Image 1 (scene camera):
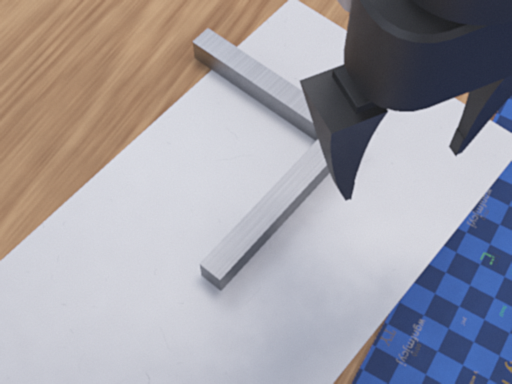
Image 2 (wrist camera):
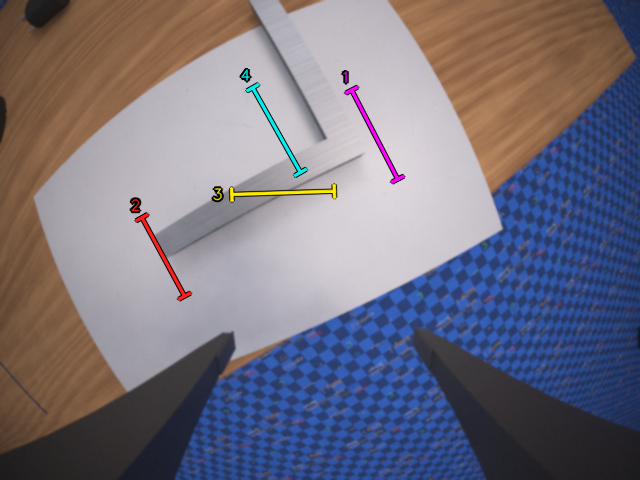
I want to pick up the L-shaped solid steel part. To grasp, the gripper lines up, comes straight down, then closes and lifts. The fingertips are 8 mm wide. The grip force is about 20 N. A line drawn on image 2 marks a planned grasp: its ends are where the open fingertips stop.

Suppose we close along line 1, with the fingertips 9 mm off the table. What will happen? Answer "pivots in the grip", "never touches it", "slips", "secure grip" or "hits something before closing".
never touches it
